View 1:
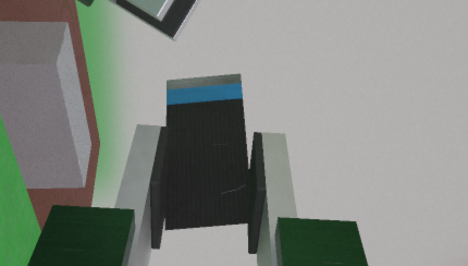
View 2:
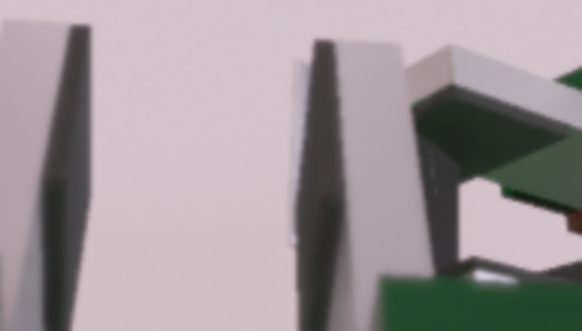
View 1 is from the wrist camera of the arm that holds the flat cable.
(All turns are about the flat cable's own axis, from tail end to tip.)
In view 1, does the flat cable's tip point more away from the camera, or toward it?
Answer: Away

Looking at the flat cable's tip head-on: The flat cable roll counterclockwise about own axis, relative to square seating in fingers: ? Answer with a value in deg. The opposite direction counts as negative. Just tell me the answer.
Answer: -8

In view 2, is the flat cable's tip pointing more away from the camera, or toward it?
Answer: Toward
